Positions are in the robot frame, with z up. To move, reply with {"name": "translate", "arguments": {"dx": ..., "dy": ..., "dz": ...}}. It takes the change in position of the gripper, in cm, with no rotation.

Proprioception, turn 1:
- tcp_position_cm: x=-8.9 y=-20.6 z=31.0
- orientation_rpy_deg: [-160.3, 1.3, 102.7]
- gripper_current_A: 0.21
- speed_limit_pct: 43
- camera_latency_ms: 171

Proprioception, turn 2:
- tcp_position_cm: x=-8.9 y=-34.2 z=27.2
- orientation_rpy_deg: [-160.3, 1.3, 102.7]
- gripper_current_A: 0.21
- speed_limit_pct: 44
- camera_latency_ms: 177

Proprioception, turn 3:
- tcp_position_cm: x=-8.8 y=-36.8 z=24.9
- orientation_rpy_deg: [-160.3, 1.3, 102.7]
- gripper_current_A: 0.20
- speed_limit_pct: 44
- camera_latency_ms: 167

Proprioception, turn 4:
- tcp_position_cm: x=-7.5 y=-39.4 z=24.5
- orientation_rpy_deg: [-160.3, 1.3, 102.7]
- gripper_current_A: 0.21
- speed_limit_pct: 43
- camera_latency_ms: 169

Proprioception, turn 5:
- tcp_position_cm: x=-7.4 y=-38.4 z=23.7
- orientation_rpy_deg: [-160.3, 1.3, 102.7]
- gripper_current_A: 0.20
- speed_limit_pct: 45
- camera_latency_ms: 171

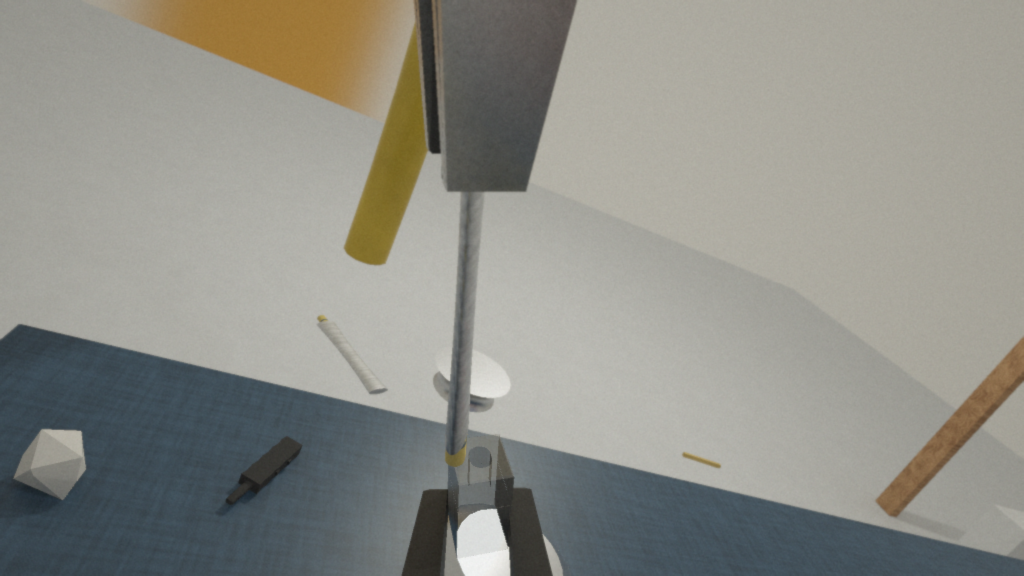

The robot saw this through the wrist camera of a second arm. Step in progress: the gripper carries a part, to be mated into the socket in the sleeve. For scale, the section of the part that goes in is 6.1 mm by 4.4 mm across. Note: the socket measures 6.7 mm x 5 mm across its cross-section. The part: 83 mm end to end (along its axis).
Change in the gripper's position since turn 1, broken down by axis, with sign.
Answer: x=1.5 y=-17.8 z=-7.3

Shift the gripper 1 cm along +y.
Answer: {"name": "translate", "arguments": {"dx": 0.0, "dy": 1.0, "dz": 0.0}}

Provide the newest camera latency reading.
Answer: 171 ms
